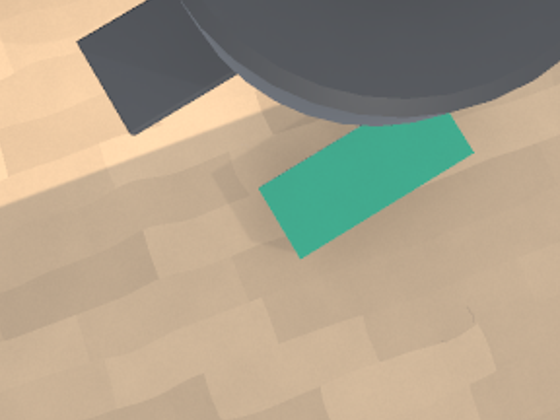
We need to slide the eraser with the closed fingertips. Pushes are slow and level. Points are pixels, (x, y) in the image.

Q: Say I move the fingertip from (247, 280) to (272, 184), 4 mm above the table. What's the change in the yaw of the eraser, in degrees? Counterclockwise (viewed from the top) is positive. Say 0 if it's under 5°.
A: -18
